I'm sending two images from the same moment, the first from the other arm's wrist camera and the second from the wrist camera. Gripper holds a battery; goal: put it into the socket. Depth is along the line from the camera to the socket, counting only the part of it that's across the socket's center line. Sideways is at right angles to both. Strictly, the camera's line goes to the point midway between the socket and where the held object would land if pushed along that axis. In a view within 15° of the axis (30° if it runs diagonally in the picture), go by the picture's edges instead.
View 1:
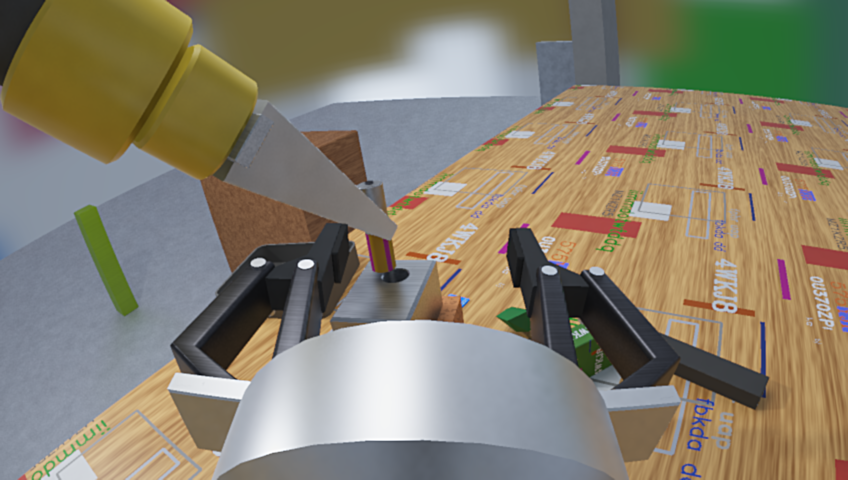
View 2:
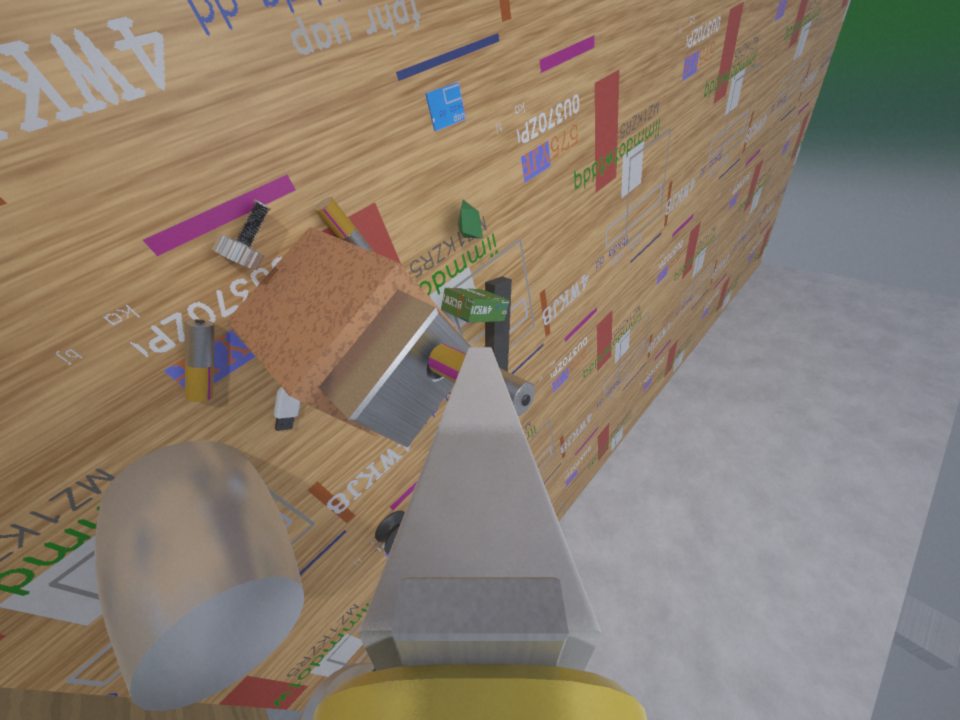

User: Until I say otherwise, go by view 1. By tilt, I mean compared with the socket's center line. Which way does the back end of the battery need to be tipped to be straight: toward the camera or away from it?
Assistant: The back end needs to be tipped toward the camera.

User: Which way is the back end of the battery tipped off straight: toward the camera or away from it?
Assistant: The back end is tipped away from the camera.

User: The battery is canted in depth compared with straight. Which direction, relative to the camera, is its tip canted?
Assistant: Toward the camera

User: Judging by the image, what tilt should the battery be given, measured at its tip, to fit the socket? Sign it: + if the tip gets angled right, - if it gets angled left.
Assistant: 1.6°

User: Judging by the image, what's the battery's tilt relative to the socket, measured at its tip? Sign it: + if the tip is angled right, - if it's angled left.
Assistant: -1.6°

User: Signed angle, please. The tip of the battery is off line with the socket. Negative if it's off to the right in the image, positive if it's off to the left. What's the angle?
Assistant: 1.6°

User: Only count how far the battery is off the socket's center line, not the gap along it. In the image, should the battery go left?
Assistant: No

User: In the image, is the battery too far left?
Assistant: Yes

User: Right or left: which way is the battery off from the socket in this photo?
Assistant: It's off to the left.

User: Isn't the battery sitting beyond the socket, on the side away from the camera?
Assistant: Yes

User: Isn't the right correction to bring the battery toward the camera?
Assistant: Yes

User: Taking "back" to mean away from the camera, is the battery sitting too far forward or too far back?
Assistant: too far back
